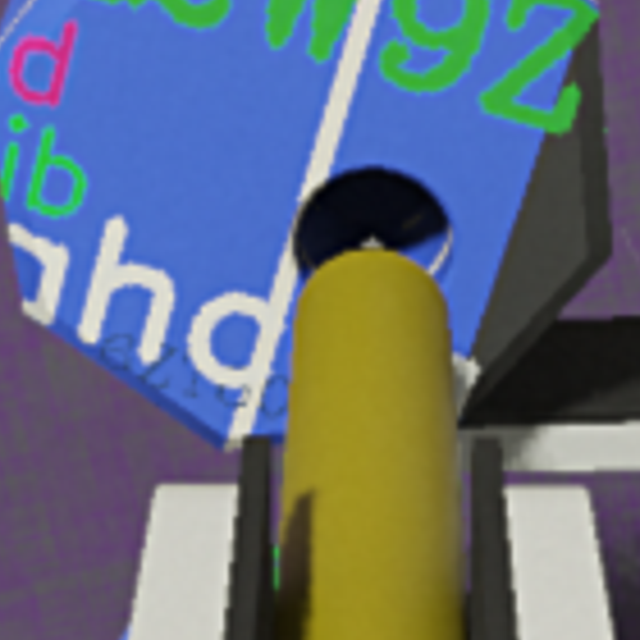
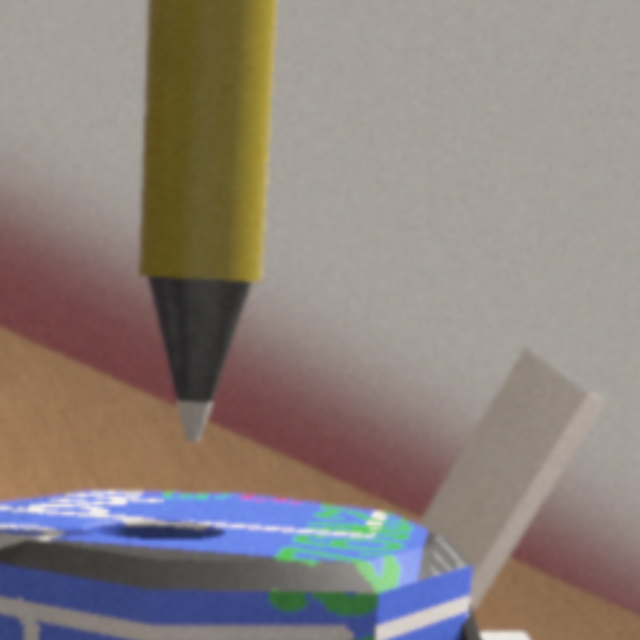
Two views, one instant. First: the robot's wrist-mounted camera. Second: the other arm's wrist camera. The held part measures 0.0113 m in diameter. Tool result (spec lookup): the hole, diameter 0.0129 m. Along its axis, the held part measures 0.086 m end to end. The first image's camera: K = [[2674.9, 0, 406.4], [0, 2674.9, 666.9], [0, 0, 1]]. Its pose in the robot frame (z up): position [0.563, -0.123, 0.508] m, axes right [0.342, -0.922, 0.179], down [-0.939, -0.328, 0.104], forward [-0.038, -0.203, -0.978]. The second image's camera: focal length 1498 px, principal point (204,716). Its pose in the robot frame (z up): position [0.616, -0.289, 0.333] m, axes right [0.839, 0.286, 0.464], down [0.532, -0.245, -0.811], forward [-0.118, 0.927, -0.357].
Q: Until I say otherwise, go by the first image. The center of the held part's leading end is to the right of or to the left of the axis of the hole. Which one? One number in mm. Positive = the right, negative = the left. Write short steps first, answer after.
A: Leading end at (372,247), hole at (373,248)
Gap along the axis ≈ 8.5 mm
Pushed straight in, it lands at (372,208)
Its miss has a component of 0.6 px to the left
Scale that way ≈ 12.55 px/mm
Offset = 0.6 / 12.55 = 0.0 mm
=> 0.0

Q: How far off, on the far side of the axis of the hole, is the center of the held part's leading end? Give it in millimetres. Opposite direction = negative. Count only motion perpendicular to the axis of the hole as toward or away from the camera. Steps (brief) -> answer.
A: The first image: leading end at (372,247), hole at (373,248)
The second image: leading end at (192,440), hole at (153,528)
Let g be the gap along the axis, d the offset away from the first image's camera, and s the offset to the right in the first image
s ≈ 0.0 mm
In the first image it looks 0.0 mm out along the axis: 0.37 g + 0.93 d = 0.0
In the second image it looks 8.4 mm out along the axis: 0.99 g - 0.01 d - 0.15 s = 8.4
Solving: g = 8.5 mm, d = -3.4 mm
=> -3.4
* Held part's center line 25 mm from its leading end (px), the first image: (372,383)
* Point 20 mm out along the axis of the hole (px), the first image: (372,349)
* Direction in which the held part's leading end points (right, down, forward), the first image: [-0.01, -0.51, 0.86]
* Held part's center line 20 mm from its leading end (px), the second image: (202,218)
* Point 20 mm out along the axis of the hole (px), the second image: (161,312)
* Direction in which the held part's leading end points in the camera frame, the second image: [-0.05, 0.96, 0.27]
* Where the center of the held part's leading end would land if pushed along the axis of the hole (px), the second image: (188,529)
